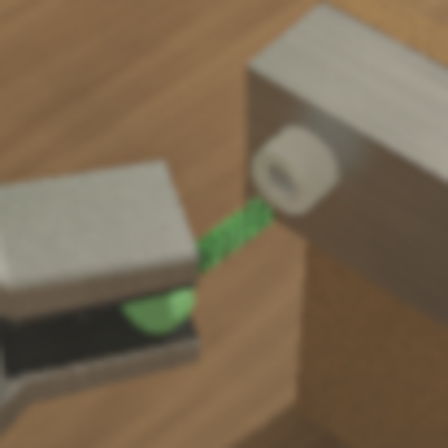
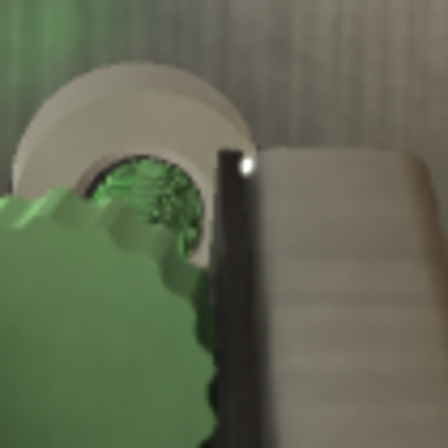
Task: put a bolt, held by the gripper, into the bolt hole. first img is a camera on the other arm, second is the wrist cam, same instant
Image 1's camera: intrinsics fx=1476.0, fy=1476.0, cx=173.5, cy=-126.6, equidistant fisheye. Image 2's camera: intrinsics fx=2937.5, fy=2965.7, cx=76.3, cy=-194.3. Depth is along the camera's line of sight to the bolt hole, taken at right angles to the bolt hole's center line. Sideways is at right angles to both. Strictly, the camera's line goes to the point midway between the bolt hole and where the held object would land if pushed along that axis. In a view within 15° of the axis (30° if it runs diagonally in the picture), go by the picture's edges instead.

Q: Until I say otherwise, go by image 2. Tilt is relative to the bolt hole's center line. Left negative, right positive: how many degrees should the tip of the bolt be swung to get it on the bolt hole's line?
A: -10°
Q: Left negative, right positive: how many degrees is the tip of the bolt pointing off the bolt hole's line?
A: 10°
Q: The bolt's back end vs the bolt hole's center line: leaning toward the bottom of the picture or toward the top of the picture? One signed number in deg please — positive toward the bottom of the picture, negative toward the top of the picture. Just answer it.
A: 0
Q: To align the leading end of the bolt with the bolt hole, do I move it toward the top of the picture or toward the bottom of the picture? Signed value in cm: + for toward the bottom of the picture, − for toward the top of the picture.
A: 0.2
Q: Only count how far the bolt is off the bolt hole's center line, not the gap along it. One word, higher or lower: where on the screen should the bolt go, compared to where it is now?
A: lower
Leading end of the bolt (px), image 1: (263, 211)
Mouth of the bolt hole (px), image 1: (280, 183)
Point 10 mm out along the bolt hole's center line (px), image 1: (240, 219)
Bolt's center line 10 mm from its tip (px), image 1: (222, 241)
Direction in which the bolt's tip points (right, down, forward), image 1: [0.66, -0.31, 0.68]
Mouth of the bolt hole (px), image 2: (143, 222)
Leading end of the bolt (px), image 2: (148, 214)
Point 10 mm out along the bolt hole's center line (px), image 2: (151, 274)
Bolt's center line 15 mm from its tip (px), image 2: (98, 297)
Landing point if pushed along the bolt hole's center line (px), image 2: (142, 183)
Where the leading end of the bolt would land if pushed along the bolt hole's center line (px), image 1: (288, 188)
